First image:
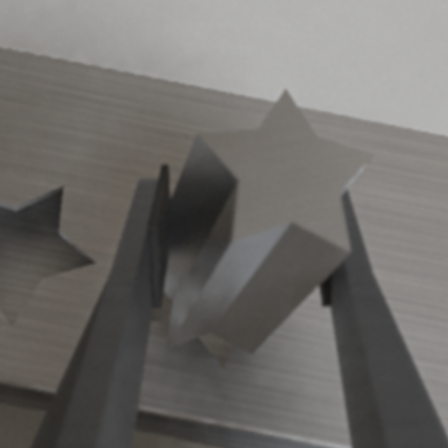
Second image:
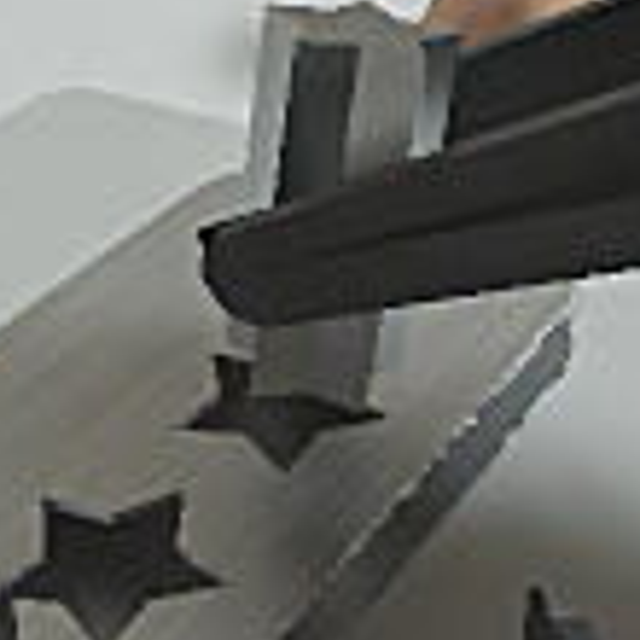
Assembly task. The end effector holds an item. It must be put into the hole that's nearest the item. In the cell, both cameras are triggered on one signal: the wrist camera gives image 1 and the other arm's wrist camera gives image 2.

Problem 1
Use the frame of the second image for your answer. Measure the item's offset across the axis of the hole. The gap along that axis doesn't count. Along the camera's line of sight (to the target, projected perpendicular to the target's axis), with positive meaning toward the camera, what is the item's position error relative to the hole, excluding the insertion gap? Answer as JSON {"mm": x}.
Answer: {"mm": 2.8}

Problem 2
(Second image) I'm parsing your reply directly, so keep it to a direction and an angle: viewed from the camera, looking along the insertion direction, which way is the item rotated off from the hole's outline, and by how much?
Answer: counterclockwise 28°

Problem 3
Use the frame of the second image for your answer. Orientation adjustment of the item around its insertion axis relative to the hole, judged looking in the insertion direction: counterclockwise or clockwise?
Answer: clockwise

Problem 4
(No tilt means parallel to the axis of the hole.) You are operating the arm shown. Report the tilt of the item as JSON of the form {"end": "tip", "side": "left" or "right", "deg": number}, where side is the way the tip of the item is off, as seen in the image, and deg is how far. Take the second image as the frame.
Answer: {"end": "tip", "side": "left", "deg": 8}

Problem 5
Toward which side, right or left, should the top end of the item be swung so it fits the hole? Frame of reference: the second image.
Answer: left

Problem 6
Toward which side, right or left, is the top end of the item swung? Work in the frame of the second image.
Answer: right

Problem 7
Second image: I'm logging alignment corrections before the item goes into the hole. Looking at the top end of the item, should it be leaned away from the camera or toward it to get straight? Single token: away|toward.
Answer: toward

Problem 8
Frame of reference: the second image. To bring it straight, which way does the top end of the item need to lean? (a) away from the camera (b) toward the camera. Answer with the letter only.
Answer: b

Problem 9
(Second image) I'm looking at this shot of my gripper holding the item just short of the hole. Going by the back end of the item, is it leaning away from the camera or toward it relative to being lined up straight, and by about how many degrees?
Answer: Away from the camera, 4°

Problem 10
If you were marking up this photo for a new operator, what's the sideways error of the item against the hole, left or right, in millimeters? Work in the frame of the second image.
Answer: Right, 4.2 mm

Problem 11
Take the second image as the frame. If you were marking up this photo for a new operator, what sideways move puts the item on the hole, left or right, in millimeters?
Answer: Left, 4.2 mm

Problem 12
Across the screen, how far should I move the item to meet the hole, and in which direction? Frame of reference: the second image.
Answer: 4.2 mm to the left
